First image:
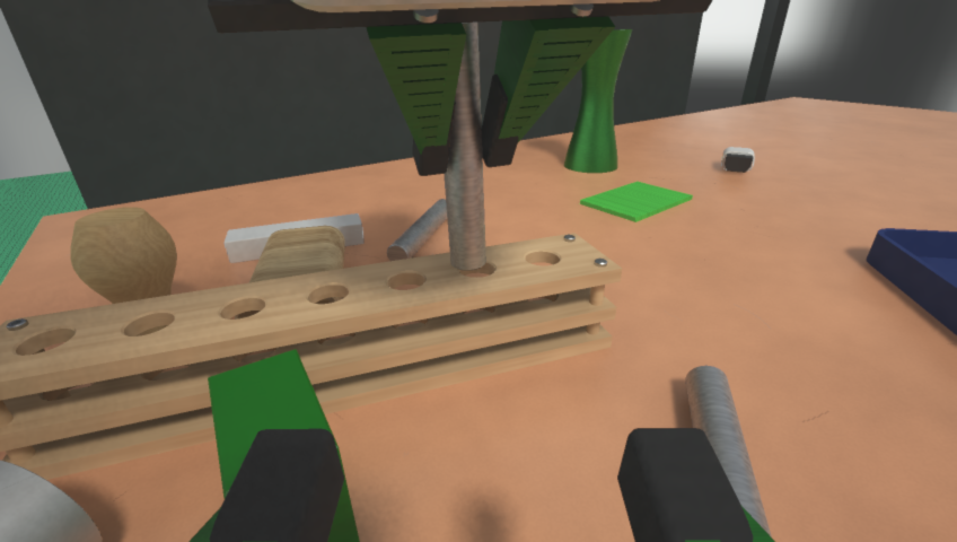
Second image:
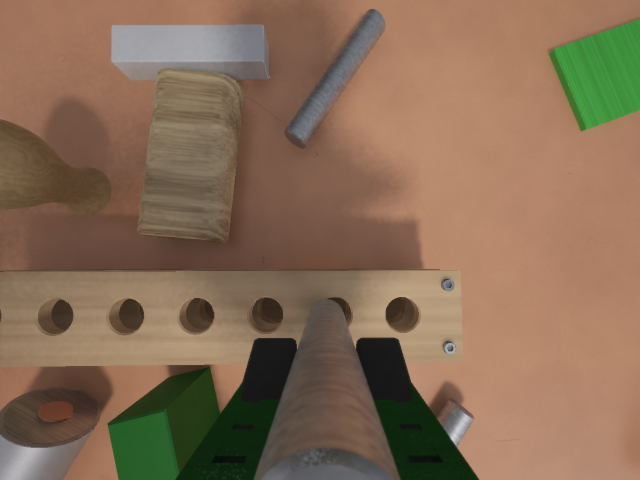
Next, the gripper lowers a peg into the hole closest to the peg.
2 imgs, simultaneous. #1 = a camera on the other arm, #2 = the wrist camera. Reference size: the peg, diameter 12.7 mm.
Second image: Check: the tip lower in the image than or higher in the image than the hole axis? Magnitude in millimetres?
lower, 0.1 mm
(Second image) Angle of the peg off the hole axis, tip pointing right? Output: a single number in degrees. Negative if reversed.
1
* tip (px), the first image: (468, 263)
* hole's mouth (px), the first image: (477, 268)
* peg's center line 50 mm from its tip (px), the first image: (460, 117)
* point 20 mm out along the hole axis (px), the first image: (476, 215)
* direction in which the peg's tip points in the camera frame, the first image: [0.04, 0.88, 0.47]
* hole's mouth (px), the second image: (334, 314)
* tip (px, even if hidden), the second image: (326, 316)
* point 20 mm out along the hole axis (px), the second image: (338, 328)
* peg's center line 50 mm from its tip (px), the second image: (326, 378)
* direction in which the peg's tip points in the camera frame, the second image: [0.00, 0.05, 1.00]
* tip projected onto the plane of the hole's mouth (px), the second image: (326, 314)
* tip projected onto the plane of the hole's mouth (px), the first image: (468, 269)
